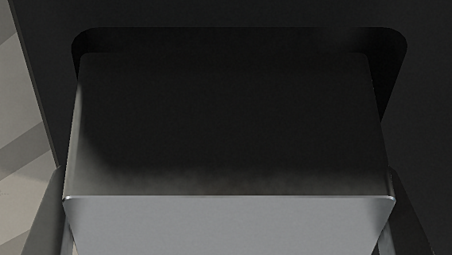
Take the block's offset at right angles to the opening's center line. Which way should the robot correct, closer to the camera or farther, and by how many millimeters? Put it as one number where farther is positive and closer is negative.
-1 mm
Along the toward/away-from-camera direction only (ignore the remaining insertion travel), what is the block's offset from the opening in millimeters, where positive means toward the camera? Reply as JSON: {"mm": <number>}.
{"mm": -1}
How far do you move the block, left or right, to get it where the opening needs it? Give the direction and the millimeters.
2 mm right
